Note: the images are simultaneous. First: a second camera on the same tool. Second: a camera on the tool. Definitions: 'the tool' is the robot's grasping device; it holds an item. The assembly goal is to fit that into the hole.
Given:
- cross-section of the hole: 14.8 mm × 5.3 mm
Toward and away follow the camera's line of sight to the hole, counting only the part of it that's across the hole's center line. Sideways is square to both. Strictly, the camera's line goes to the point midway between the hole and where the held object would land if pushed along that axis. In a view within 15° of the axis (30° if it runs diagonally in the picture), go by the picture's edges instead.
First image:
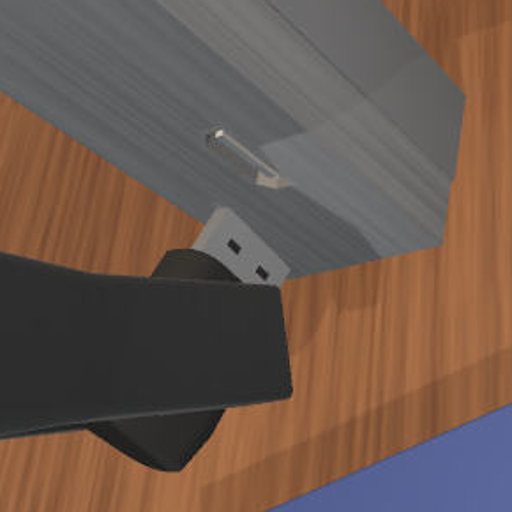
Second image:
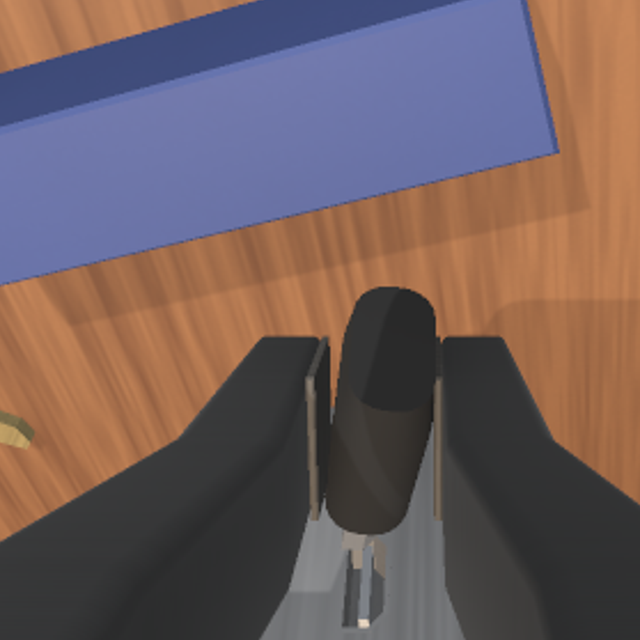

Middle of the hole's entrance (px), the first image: (245, 161)
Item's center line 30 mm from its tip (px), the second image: (387, 373)
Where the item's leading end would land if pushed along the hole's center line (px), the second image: (365, 551)
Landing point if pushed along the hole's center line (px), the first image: (266, 176)

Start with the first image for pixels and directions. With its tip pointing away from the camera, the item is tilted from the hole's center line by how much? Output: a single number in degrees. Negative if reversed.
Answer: +0.7
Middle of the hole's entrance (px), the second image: (365, 578)
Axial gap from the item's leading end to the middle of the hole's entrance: 11 mm
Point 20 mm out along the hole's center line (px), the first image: (215, 277)
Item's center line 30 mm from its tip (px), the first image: (148, 410)

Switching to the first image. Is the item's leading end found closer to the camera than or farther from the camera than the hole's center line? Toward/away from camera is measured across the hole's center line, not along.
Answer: Farther

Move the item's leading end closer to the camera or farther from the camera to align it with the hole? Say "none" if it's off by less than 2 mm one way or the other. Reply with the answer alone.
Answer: Closer
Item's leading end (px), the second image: (361, 500)
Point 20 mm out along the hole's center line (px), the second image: (358, 483)

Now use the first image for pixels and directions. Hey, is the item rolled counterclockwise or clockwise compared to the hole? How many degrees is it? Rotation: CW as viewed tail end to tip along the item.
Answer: Counterclockwise, 0.3°

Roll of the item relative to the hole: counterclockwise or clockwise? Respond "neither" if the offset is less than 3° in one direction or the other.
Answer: neither

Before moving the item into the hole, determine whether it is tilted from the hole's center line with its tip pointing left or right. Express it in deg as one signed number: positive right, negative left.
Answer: +14.2

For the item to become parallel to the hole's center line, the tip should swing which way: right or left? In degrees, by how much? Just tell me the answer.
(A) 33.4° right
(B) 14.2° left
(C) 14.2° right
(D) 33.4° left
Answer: B
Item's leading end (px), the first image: (250, 239)

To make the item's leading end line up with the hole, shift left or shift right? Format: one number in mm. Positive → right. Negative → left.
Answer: -3

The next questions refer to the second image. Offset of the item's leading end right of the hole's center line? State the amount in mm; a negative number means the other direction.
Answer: 0

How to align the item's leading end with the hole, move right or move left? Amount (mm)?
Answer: 0 mm

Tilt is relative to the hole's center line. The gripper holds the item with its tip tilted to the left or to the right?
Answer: The tip is tilted to the left.

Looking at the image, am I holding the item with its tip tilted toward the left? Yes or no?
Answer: Yes

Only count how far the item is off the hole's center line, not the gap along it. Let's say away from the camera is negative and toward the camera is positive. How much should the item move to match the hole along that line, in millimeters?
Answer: +4 mm

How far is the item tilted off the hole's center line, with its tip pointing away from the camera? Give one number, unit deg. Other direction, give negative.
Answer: +12.4

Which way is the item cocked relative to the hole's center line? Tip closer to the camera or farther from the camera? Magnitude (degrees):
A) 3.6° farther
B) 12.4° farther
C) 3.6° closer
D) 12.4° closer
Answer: B
